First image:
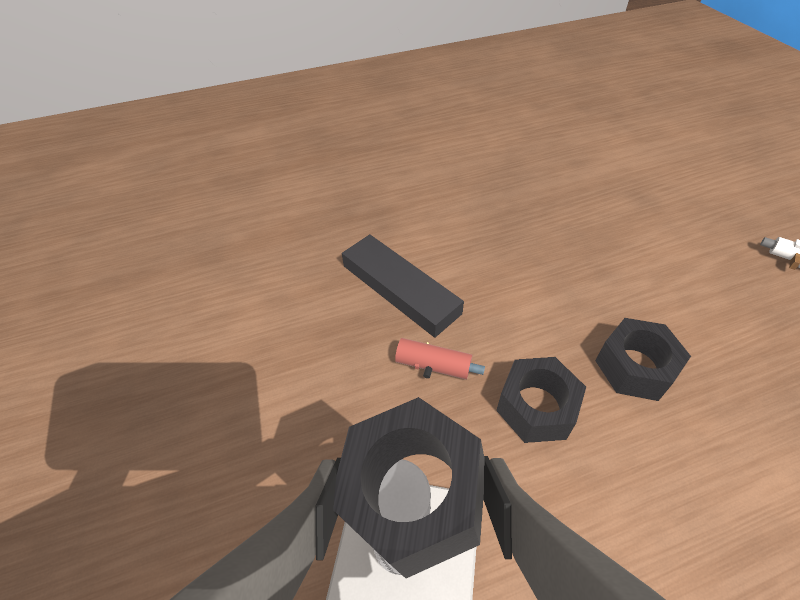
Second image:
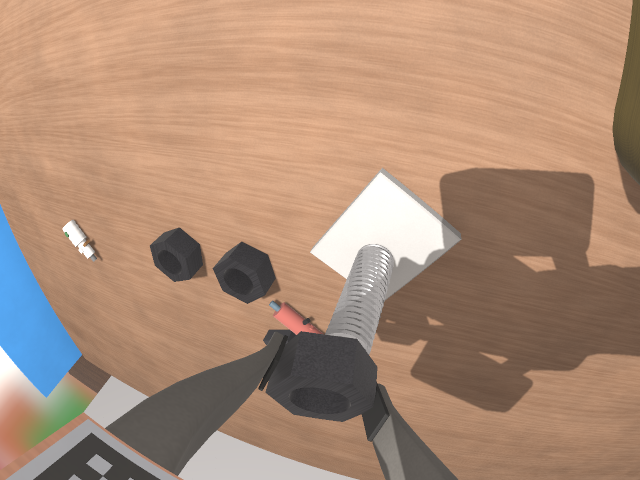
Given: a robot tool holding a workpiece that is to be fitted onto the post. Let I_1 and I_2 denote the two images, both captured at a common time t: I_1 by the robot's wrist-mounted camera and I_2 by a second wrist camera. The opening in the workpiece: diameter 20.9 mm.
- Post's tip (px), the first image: [395, 492]
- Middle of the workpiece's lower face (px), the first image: [418, 495]
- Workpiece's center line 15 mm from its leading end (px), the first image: [407, 475]
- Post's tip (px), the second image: [344, 351]
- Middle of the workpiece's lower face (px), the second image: [326, 359]
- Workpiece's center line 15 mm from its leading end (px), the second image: [320, 396]
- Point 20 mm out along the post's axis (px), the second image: [329, 393]
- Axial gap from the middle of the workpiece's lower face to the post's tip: 10 mm
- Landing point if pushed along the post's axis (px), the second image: [334, 339]
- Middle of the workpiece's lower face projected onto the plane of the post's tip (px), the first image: [418, 507]

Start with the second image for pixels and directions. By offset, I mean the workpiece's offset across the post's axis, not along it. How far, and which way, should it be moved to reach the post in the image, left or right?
5 mm right

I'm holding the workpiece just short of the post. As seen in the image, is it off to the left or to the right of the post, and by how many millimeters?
To the left, 5 mm

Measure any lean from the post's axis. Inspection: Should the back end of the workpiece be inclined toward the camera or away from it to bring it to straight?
The back end should be inclined 2° toward the camera.

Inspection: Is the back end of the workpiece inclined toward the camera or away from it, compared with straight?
The back end is inclined 2° away from the camera.

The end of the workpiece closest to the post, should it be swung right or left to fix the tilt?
It should be swung right.

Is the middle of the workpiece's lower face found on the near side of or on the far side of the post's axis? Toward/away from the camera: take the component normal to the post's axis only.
Near side

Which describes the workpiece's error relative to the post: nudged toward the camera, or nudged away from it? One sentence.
It's nudged toward the camera.

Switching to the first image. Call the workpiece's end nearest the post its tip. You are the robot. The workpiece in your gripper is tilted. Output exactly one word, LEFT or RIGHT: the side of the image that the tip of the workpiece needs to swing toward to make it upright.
LEFT

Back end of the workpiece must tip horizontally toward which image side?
Right
